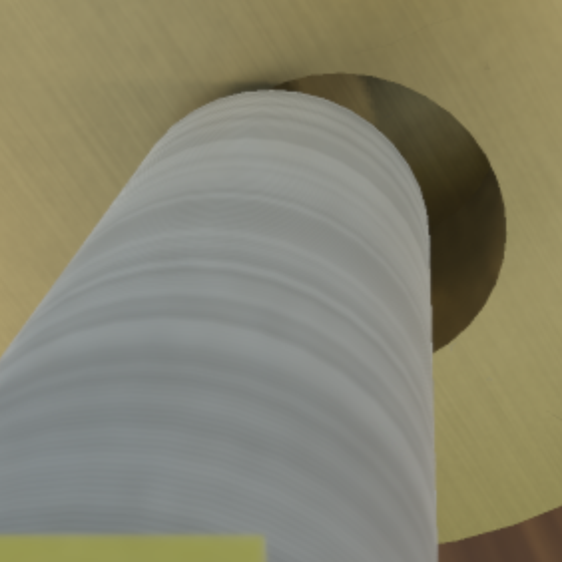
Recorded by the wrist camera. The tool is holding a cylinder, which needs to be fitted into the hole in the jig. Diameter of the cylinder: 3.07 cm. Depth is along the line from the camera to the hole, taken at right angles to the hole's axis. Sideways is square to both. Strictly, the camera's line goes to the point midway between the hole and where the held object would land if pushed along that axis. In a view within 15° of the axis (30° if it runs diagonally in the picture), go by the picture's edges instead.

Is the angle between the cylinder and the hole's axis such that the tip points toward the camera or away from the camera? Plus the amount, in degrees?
away, 1°
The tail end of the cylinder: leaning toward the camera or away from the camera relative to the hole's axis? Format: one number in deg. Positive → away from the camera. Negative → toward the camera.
-1
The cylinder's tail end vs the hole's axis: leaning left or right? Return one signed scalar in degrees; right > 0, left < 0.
2
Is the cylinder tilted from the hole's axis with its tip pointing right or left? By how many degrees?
left, 2°
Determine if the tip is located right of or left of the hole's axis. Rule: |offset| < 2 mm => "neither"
left
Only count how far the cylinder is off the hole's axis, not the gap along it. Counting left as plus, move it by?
-6.3 mm
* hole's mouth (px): [346, 231]
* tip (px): [280, 236]
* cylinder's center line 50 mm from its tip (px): [198, 507]
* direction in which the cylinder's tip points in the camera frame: [-0.05, -0.39, 0.92]
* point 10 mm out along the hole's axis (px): [336, 267]
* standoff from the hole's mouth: 3.3 mm
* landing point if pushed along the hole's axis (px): [284, 226]
